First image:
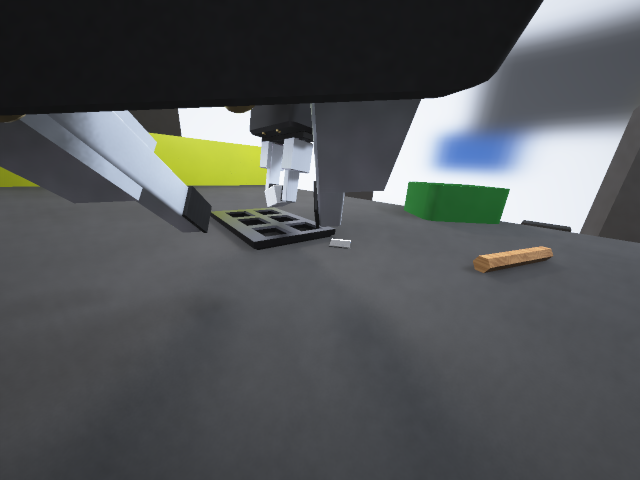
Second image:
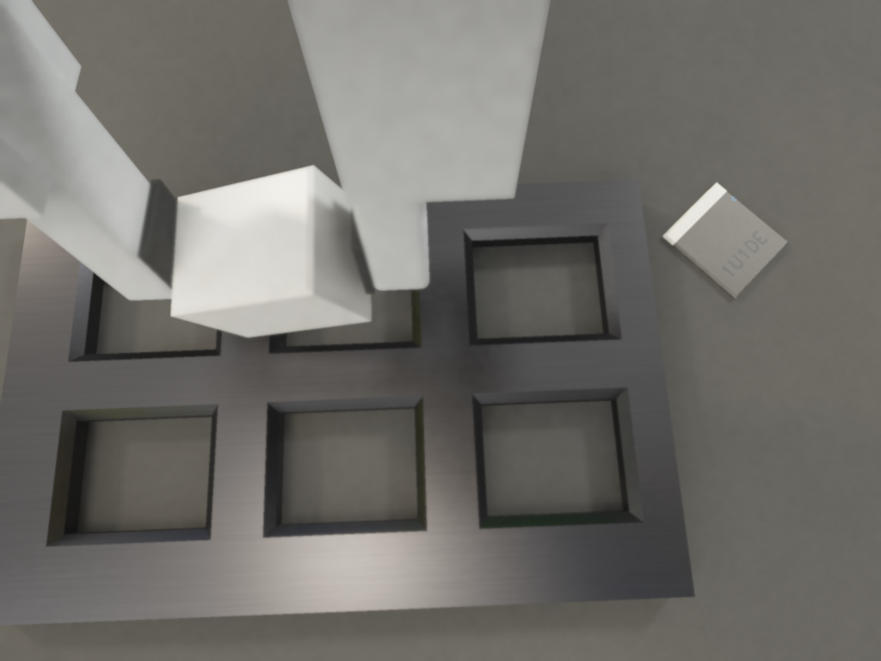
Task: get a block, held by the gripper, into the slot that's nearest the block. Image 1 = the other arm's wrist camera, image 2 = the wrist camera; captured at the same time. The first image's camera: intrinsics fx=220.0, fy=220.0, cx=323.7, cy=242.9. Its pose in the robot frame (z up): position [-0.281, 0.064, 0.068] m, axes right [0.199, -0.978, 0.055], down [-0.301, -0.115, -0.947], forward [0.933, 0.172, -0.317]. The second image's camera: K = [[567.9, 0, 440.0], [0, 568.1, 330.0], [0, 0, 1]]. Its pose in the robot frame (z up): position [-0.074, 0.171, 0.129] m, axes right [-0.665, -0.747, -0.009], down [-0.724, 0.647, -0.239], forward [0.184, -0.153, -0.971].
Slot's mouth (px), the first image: (283, 218)
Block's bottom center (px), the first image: (280, 205)
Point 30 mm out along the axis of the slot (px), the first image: (283, 193)
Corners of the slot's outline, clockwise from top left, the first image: (269, 216), (285, 215), (298, 219), (280, 221)
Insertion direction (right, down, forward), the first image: [-0.06, 0.95, 0.32]
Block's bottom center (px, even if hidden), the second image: (309, 277)
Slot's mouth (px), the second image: (345, 290)
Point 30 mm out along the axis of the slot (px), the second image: (314, 236)
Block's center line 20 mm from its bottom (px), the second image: (242, 243)
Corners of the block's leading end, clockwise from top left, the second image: (256, 240), (367, 218), (369, 318), (253, 333)
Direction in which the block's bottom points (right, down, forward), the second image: [0.33, 0.19, 0.92]
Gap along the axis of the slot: 15 mm
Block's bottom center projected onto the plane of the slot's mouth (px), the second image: (325, 300)
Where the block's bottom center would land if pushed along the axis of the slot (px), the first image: (280, 217)
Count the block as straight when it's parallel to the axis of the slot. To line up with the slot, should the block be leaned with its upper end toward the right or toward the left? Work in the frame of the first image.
Its upper end should be leaned toward the right.
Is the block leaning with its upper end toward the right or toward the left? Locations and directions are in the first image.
Its upper end is leaning toward the left.
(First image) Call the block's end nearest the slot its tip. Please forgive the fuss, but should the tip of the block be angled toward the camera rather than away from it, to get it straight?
No
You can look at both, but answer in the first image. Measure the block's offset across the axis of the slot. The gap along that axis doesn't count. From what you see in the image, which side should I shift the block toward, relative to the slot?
The right
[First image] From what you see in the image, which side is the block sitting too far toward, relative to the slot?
The left
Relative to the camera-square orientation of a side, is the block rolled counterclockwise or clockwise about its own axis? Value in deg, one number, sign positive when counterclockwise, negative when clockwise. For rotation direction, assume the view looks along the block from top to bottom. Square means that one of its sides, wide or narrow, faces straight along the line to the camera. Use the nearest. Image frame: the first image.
28
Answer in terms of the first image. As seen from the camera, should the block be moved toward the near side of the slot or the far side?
near
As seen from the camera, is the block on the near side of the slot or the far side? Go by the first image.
far
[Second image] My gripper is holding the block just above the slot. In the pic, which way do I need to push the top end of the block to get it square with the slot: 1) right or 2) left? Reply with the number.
1
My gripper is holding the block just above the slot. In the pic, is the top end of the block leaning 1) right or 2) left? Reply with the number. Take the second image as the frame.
2
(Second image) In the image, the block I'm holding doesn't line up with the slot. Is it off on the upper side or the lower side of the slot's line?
lower
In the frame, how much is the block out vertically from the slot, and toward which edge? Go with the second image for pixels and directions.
2 mm, toward the bottom edge
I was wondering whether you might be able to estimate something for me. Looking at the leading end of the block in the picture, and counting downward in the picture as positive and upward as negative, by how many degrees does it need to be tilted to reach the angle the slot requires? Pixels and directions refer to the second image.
+2°
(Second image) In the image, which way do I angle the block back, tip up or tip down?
Tip down
